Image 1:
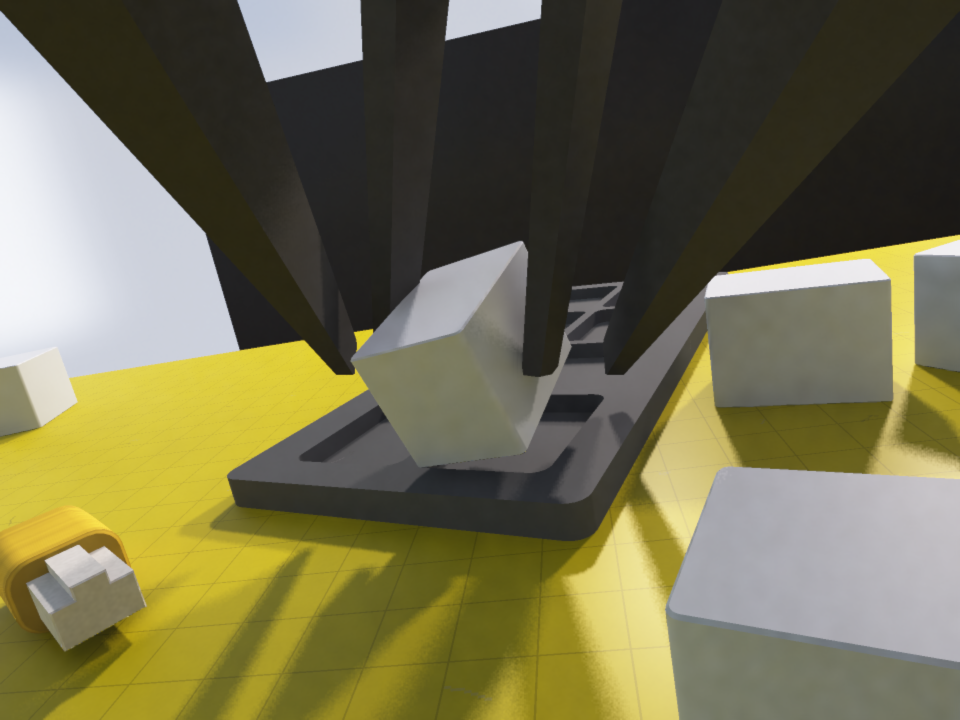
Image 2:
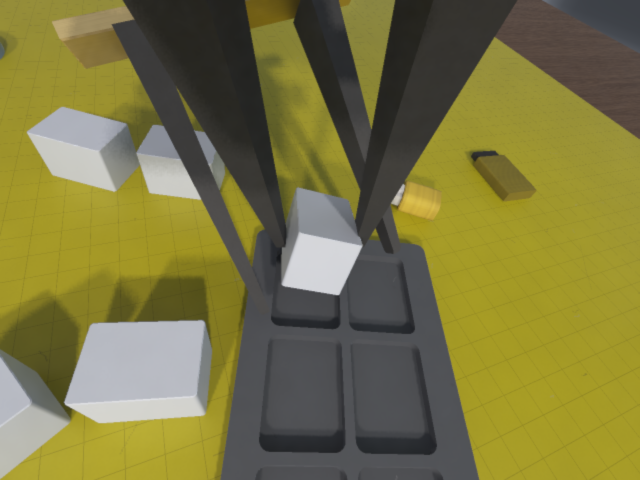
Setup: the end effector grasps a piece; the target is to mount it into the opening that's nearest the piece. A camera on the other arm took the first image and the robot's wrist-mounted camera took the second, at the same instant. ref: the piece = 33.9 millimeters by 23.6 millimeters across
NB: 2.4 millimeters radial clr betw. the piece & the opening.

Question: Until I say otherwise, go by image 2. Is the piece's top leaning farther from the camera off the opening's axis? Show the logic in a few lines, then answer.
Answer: If it were straight, the piece would be seen about 35° from end-on
It's seen about 53° from end-on
Its top leans 53 - 35 = 18° farther from the camera, so its leading end points closer to the camera
So: Yes
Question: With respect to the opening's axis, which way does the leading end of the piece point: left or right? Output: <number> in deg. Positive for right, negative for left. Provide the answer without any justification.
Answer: -6
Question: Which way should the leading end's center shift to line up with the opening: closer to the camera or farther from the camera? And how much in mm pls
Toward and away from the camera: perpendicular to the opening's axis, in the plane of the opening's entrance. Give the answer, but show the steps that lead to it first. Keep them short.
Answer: Image 2: leading end at (308, 262), opening at (307, 285)
Image 1: leading end at (498, 404), opening at (516, 427)
Let g be the gap along the axis, d the offset away from image 2's camera, and s the offset to the right in image 2
s ≈ -1.6 mm
In image 2 it looks 9.3 mm out along the axis: 0.52 g + 0.85 d + 0.01 s = 9.3
In image 1 it looks 5.2 mm out along the axis: 0.93 g - 0.29 d + 0.22 s = 5.2
Solving: g = 7.9 mm, d = 6.1 mm
So: 6.1 mm closer
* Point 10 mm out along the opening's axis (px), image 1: (508, 383)
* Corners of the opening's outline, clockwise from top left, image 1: (410, 466), (495, 395), (607, 393), (545, 473)
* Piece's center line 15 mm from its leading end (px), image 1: (465, 341)
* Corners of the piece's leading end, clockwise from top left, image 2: (281, 234), (330, 244), (339, 296), (281, 286)
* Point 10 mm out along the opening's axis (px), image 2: (310, 272)
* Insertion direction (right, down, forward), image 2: [-0.15, 0.61, 0.77]
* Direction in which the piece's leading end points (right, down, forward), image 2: [-0.30, 0.79, 0.54]
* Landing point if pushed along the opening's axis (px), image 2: (306, 272)
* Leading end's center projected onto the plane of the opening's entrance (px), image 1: (505, 440)
